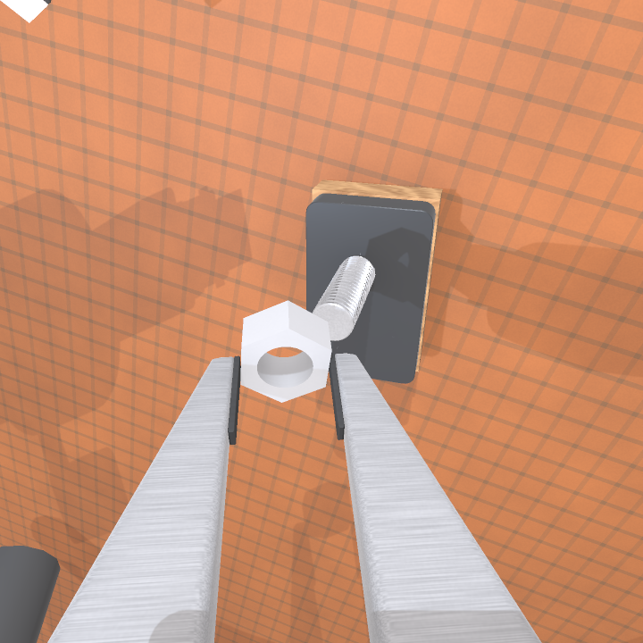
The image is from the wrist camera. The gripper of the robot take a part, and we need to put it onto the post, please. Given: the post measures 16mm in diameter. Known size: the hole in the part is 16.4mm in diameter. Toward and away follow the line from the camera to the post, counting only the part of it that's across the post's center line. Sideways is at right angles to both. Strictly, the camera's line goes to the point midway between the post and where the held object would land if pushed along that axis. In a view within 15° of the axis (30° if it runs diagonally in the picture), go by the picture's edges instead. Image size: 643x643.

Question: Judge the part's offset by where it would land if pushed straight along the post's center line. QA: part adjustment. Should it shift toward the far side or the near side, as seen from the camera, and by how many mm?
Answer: Far side, 2.4 mm
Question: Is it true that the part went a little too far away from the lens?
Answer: No
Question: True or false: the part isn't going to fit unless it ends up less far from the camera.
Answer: False
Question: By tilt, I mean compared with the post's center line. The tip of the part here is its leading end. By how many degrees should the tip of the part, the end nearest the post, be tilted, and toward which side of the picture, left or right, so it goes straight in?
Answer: 21° to the right
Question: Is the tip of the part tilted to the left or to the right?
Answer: The tip is tilted to the left.
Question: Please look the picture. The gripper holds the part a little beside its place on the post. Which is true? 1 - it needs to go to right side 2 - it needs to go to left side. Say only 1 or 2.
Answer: 1
